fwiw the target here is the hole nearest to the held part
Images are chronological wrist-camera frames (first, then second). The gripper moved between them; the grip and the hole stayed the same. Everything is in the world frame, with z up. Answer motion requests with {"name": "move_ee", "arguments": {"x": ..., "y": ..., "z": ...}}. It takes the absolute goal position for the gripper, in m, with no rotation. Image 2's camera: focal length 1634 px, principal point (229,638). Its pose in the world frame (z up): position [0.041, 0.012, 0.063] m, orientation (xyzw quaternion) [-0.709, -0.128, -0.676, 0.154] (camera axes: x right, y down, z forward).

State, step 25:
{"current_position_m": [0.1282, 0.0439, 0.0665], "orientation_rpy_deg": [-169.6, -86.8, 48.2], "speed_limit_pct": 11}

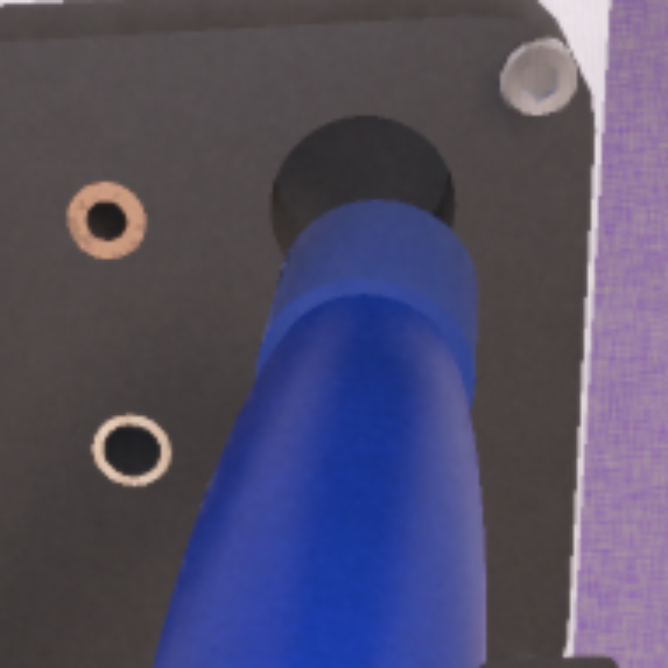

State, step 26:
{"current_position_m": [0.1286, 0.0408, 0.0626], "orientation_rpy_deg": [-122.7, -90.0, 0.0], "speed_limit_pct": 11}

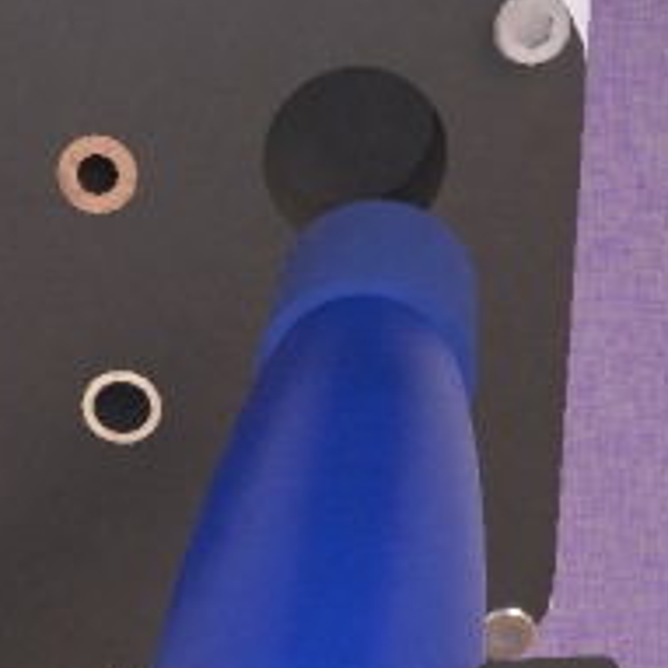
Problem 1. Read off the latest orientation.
[-122.7, -90.0, 0.0]
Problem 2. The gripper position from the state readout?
[0.1286, 0.0408, 0.0626]
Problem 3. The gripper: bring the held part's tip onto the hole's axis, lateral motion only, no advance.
{"name": "move_ee", "arguments": {"x": 0.1261, "y": 0.0424, "z": 0.0622}}
